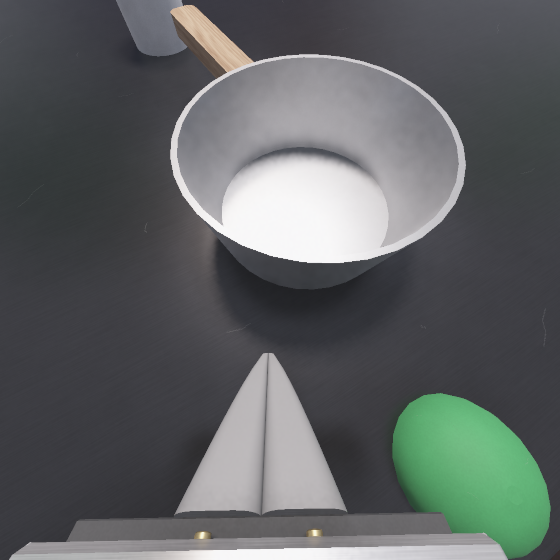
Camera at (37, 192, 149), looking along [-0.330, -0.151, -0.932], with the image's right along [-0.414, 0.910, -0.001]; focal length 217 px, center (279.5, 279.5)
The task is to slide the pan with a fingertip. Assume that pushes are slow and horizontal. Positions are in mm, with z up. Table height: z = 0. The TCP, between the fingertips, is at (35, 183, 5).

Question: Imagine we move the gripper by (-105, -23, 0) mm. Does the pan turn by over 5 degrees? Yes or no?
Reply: No

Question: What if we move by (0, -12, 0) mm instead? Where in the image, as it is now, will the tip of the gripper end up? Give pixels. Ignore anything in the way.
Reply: (251, 347)

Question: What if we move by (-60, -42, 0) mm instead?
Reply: (252, 253)
